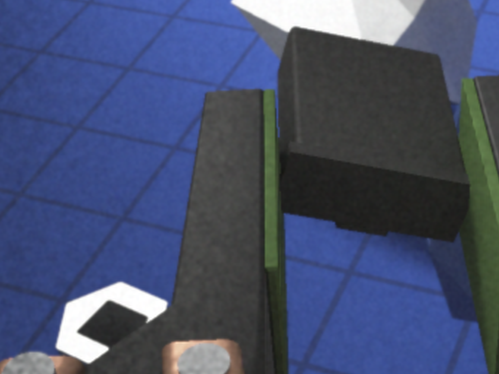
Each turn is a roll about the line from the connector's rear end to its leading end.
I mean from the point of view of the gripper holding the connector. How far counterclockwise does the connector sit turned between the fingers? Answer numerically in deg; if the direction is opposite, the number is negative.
-17
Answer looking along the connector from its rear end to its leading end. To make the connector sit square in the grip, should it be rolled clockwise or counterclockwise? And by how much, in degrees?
Counterclockwise, 17°
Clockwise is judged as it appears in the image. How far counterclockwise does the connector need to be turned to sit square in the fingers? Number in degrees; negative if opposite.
17
